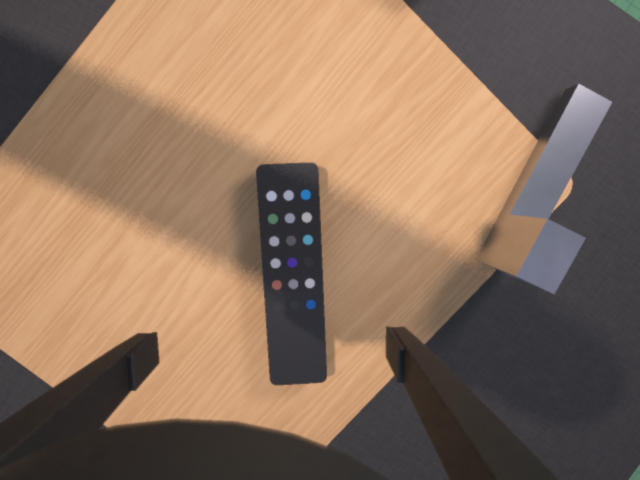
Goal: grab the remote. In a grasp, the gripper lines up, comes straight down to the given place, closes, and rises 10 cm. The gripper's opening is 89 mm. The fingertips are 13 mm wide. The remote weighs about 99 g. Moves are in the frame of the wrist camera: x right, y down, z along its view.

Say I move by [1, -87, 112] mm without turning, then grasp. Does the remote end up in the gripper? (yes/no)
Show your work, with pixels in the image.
Open fingertips: [233, 176] and [358, 175]
Their height above the table: 11 mm
Way in: clear.
The fingers overlap it by 6 mm from their tips.
Width at the pads: 43 mm
Once gripped, the pads press on it head-on.
Weight: about 99 g
Center of mass: [293, 275], 74 mm horizontally from the middle of where it's gripped
The pads can hold that.
Answer: yes

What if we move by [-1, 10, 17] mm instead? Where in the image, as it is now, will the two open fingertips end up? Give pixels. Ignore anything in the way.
[175, 358] and [377, 353]

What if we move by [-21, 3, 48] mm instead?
[162, 325] and [330, 321]

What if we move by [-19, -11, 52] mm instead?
[168, 297] and [332, 293]

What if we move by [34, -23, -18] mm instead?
[233, 294] and [491, 289]

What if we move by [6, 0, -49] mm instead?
[93, 406] and [443, 395]

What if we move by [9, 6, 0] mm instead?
[181, 361] and [407, 355]

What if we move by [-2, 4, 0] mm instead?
[154, 358] and [381, 352]

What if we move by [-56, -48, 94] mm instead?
[139, 230] and [275, 228]
